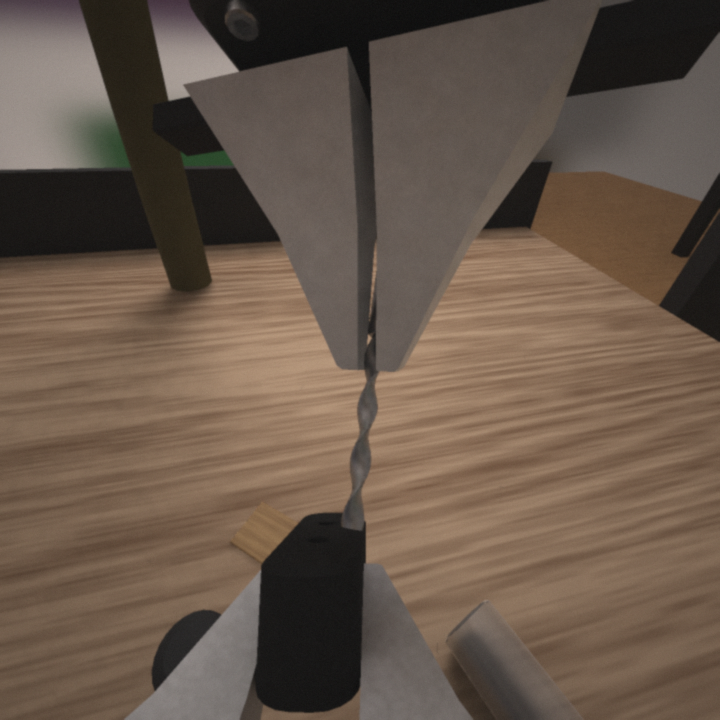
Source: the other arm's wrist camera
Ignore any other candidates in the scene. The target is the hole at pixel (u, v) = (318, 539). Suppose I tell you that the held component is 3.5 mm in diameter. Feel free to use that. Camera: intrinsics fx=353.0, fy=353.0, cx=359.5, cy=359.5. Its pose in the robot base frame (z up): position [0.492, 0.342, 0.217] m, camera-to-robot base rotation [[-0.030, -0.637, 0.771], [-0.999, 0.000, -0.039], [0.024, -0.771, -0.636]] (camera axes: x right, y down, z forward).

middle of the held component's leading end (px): (351, 528)
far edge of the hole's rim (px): (318, 536)
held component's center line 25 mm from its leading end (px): (372, 373)
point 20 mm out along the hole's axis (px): (320, 434)
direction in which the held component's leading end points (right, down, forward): [-0.13, 0.94, -0.32]
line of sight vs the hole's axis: 76°
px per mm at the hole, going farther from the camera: 1.4
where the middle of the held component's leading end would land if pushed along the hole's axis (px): (351, 569)
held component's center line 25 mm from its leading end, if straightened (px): (351, 368)
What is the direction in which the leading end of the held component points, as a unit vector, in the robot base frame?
[-0.84, 0.15, -0.52]
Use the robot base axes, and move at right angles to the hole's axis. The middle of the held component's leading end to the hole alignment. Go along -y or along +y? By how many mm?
+y, 6 mm
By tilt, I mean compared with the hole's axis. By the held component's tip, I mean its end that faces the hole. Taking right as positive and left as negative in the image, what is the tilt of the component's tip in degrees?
-9°
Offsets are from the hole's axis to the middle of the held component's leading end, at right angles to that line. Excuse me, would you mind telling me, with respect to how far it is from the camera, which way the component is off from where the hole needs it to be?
Too near the camera
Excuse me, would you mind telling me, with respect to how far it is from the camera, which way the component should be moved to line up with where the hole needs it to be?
Farther from the camera
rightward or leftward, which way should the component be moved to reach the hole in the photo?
leftward
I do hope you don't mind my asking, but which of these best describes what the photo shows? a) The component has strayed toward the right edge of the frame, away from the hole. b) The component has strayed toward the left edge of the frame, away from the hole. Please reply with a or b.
a
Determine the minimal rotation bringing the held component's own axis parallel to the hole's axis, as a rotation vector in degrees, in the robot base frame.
[-5, -6, 7]
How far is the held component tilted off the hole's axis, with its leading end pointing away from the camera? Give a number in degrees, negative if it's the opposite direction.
-6
